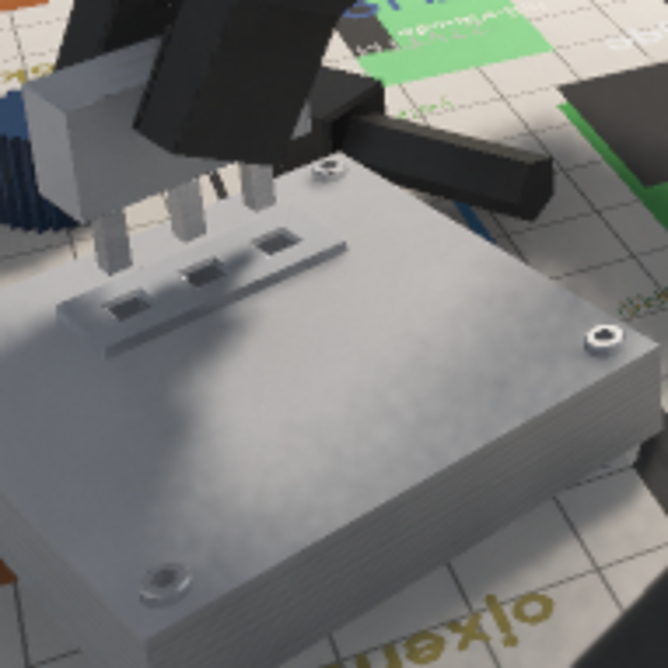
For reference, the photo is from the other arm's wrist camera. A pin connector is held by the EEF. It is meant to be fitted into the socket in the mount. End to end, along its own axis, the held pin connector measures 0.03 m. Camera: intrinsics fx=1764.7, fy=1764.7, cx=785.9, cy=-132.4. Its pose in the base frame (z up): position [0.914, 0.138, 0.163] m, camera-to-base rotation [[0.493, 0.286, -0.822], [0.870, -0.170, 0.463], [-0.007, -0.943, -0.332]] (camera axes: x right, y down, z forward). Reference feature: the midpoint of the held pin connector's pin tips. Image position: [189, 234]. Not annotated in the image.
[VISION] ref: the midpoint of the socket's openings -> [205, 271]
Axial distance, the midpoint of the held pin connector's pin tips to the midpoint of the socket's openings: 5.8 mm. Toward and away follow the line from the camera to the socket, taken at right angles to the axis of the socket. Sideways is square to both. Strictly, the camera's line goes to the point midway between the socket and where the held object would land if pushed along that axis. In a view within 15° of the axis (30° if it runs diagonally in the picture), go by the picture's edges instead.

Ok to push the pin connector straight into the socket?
No. Shift the pin connector 1.4 mm right and 1.8 mm towards the camera. Then push it straight in.

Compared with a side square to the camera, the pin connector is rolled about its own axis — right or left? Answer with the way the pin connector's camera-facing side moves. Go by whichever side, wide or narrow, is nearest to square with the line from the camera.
right

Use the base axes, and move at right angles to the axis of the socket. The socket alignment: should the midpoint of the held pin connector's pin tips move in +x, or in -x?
+x

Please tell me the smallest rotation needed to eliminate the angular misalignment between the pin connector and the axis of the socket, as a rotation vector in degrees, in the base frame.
[0, 0, 0]

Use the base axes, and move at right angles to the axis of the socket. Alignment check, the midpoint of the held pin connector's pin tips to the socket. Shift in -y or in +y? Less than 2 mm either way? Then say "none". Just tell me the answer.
none

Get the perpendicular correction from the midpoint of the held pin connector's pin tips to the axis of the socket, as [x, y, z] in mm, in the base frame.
[2.0, 1.2, 0.0]

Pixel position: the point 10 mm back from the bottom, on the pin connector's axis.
[181, 175]

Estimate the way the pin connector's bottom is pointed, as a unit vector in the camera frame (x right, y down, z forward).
[0.01, 0.94, 0.33]

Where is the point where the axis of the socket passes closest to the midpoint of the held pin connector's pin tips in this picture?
[200, 238]

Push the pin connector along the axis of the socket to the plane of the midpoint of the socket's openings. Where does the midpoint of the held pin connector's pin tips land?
[194, 267]
